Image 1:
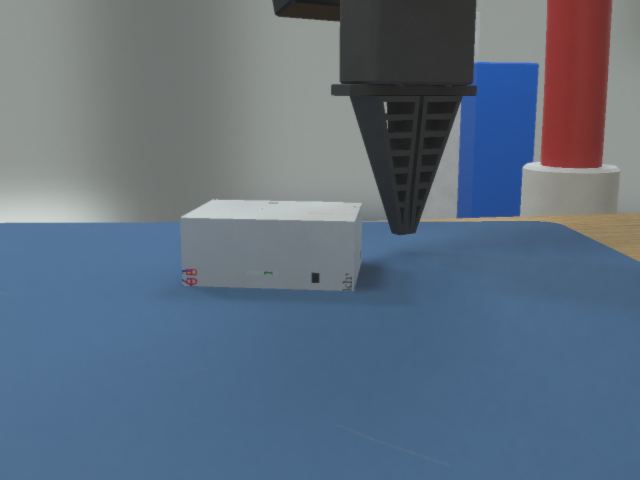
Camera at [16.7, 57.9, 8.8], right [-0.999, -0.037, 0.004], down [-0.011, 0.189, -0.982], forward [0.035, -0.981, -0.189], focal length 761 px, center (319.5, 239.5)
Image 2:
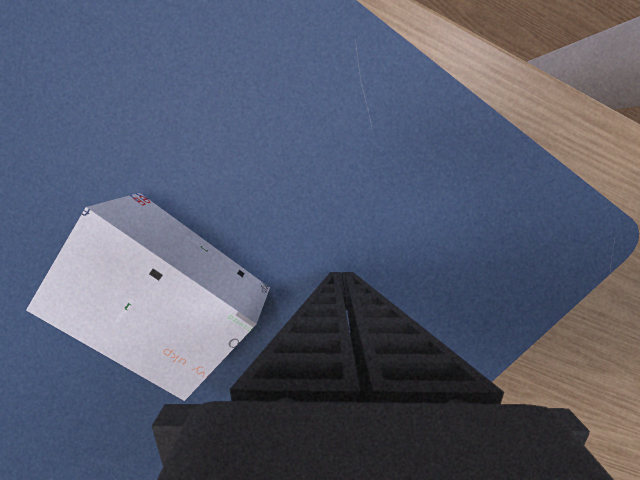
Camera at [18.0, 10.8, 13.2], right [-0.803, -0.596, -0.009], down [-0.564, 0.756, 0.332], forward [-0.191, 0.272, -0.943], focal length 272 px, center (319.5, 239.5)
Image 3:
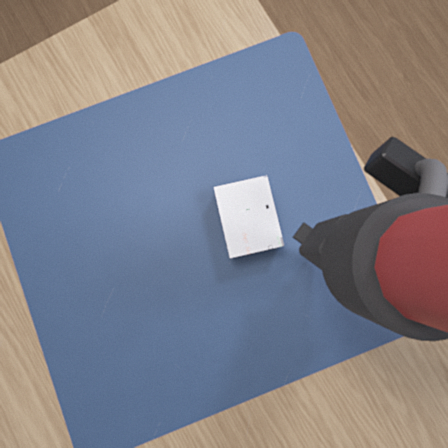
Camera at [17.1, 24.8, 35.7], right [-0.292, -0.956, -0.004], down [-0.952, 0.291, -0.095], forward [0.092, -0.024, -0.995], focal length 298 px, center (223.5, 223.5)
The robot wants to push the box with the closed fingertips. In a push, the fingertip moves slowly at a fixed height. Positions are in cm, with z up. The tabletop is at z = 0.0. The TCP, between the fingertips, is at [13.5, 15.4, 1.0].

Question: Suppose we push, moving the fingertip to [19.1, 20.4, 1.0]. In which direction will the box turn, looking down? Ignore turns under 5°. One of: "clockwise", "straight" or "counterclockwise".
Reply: clockwise

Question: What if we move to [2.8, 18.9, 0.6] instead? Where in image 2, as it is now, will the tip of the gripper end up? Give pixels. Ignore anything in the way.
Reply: [440, 408]

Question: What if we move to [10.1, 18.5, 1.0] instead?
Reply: [353, 351]

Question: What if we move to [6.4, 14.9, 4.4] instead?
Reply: [483, 395]

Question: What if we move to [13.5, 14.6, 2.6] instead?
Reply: [355, 282]

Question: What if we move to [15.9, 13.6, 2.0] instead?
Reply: [323, 230]
